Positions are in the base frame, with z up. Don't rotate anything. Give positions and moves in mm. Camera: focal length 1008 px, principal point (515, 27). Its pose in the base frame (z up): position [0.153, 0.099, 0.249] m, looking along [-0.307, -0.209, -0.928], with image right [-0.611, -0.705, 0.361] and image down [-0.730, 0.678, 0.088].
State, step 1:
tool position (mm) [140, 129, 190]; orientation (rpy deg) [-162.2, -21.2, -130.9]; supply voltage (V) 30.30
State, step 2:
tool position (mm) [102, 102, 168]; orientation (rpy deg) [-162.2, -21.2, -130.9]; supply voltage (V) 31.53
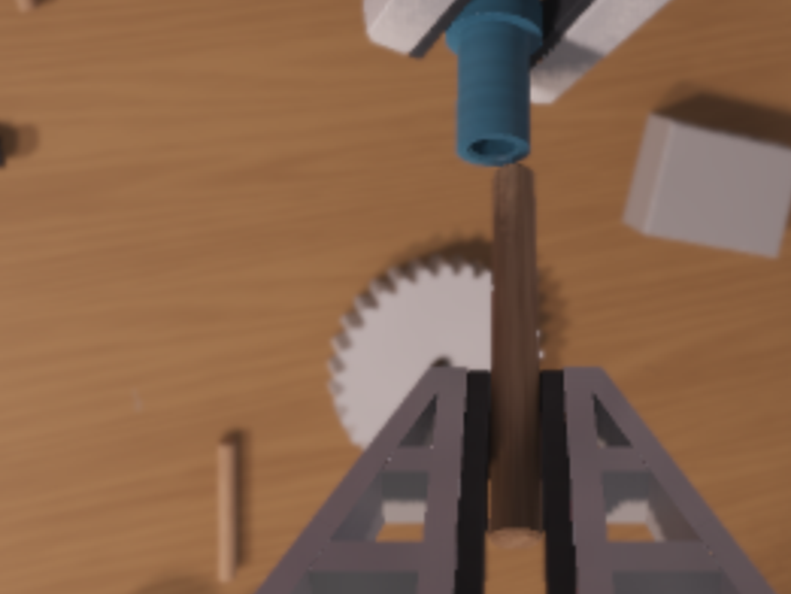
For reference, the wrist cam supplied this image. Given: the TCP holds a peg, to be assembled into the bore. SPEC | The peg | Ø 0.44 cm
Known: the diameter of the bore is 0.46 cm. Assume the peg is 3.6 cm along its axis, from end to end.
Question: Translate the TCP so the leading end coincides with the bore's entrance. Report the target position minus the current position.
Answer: [3, 0, -1]
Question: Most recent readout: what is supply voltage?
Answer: 31.53 V
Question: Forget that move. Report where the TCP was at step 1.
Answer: [140, 129, 190]
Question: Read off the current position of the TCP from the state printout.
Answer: [102, 102, 168]
